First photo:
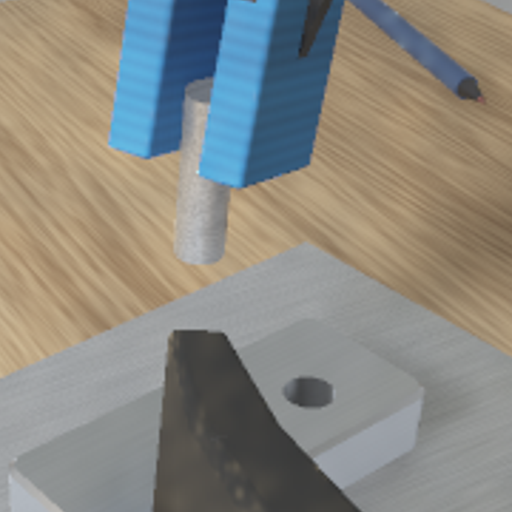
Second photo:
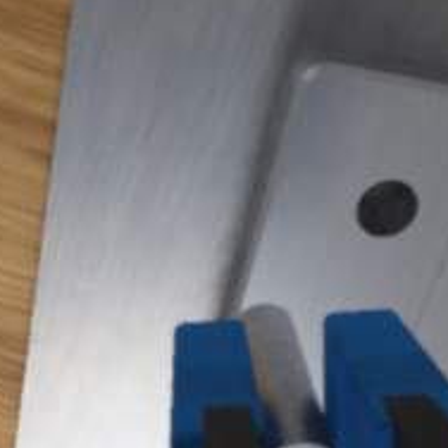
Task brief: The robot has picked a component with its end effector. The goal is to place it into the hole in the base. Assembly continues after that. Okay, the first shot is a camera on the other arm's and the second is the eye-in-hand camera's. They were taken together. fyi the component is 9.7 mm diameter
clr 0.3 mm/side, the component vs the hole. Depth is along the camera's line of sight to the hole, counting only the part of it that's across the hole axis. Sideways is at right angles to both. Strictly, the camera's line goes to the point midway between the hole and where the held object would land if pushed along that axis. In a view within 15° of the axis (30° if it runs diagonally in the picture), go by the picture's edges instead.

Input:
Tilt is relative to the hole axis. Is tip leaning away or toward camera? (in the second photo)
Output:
toward

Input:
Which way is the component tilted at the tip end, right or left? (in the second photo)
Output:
Left

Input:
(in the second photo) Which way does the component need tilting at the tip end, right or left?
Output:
Right

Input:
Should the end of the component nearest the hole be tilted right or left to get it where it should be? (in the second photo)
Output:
right

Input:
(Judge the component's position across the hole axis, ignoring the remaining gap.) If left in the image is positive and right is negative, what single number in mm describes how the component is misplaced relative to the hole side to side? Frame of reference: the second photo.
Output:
+23.9 mm

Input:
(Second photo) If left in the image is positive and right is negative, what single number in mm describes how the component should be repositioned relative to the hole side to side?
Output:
-23.9 mm
